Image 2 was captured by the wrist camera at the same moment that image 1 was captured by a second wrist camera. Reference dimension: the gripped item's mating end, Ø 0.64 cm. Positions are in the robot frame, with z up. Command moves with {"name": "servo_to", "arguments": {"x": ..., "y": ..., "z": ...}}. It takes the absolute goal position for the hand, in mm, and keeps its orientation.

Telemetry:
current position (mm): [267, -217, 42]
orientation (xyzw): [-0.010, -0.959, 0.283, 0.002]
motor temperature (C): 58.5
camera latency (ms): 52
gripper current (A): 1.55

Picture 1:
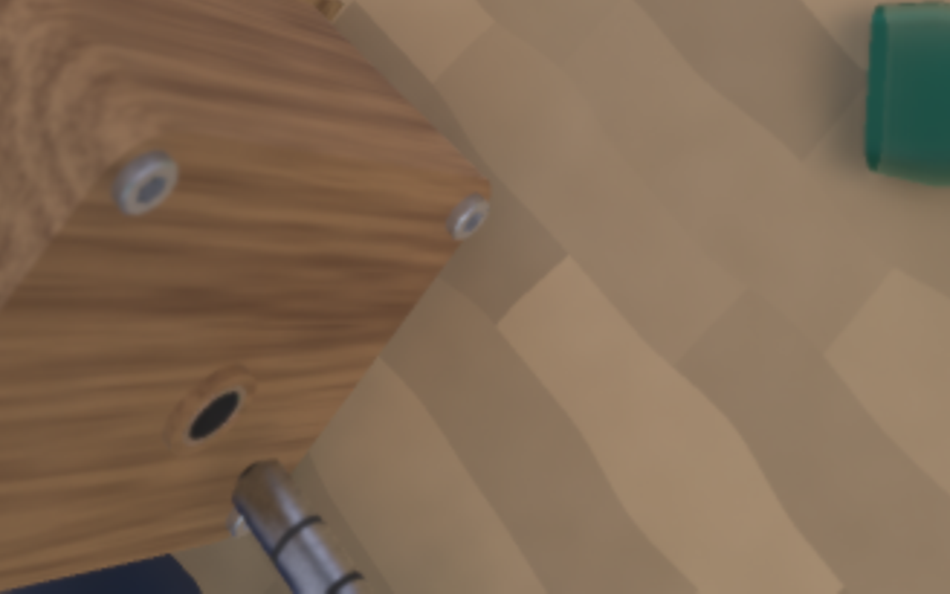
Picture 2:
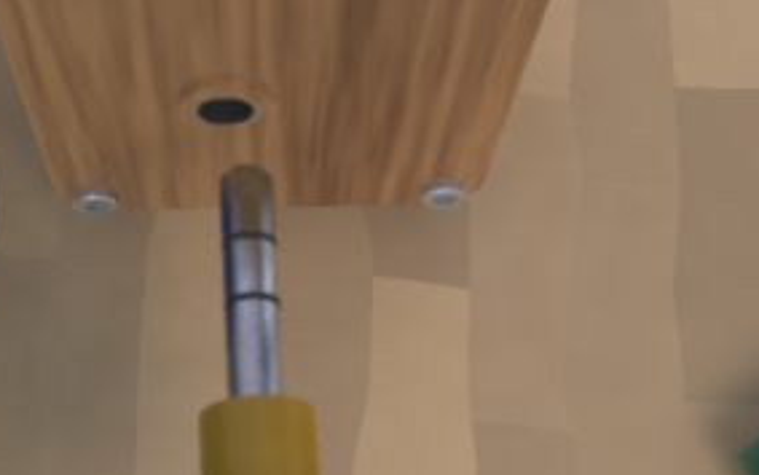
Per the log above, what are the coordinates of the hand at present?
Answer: [267, -217, 42]
